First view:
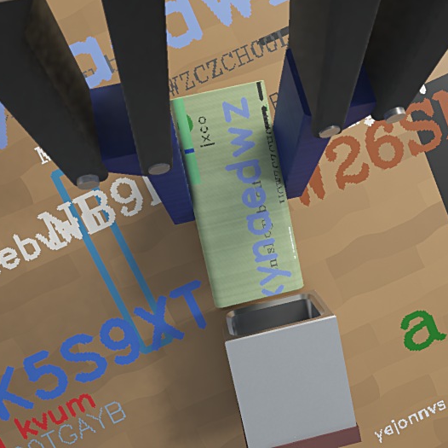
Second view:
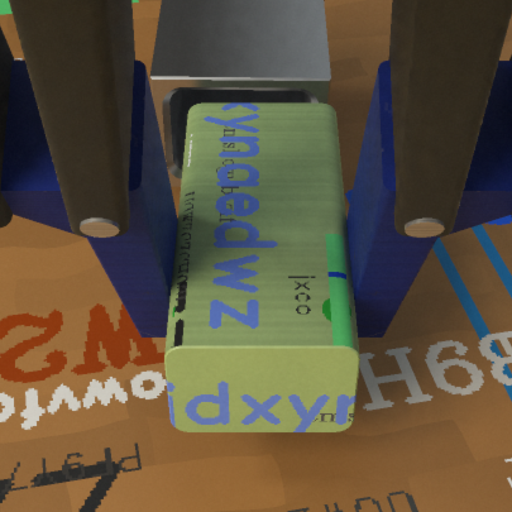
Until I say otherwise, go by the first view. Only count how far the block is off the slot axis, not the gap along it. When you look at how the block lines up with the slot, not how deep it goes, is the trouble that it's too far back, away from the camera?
No

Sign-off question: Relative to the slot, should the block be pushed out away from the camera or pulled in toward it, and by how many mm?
Out away from the camera, 6.0 mm

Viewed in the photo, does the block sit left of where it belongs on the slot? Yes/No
Yes

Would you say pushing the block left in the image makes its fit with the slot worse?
Yes

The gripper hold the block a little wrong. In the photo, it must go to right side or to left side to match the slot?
Right side
